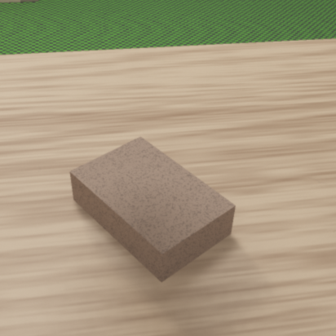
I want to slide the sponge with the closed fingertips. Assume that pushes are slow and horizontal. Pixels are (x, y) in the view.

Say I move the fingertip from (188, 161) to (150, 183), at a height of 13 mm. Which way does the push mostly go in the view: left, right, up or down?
left

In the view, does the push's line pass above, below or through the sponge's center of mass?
Above it

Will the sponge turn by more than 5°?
Yes
